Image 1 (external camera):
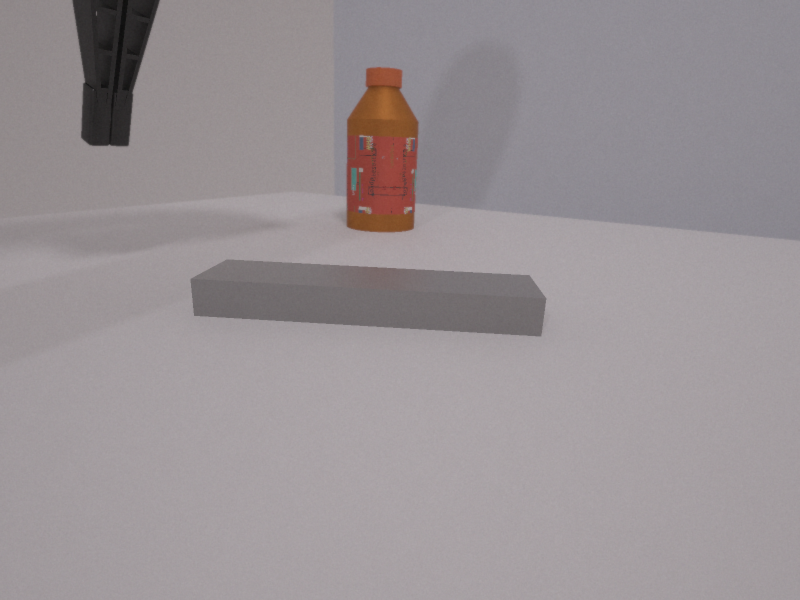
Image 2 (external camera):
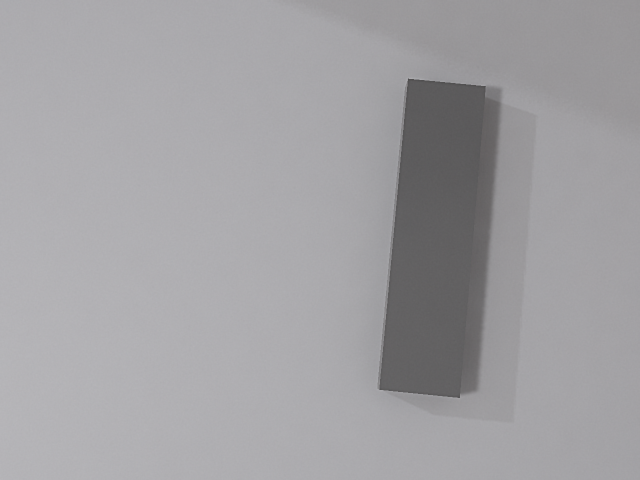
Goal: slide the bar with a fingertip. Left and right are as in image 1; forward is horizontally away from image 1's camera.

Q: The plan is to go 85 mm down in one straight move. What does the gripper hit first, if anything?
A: The table
